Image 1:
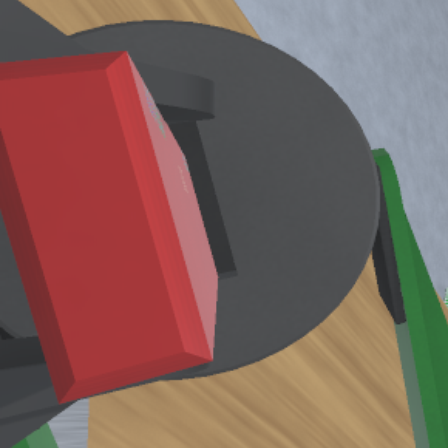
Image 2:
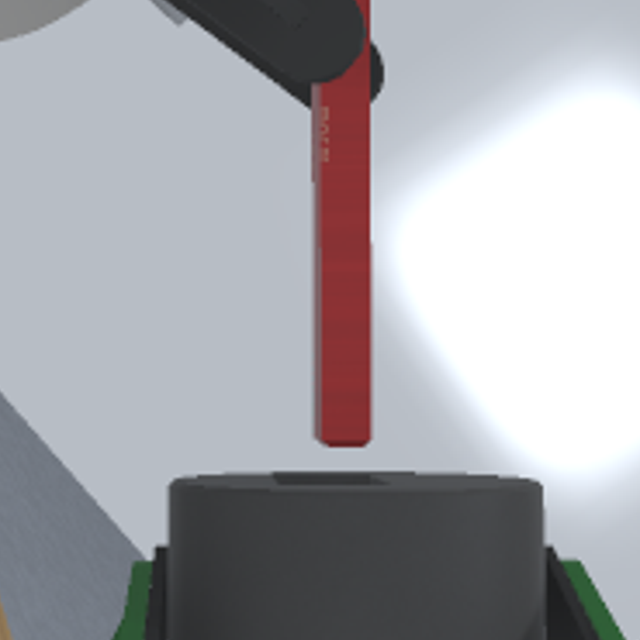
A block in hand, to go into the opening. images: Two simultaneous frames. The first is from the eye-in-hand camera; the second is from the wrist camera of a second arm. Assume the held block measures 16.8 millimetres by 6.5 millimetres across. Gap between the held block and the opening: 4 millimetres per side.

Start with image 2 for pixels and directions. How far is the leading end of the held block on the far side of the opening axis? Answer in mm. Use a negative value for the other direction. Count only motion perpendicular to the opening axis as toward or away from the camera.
-3
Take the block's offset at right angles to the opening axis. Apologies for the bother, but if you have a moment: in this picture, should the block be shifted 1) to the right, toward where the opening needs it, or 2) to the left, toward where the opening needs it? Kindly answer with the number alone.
2
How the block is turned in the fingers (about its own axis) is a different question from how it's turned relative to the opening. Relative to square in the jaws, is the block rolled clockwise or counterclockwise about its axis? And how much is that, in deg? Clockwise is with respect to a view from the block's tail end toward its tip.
counterclockwise, 14°
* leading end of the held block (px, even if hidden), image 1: (173, 223)
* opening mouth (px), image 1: (154, 203)
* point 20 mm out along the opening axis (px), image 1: (142, 200)
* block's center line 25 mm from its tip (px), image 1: (161, 223)
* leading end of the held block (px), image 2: (341, 445)
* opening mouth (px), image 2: (327, 479)
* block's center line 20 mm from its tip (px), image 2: (340, 298)
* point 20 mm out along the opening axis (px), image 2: (326, 334)
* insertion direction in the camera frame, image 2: [0.00, 1.00, -0.06]
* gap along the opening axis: 5 mm
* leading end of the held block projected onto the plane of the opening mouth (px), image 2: (341, 481)
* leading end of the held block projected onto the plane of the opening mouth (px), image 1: (175, 223)
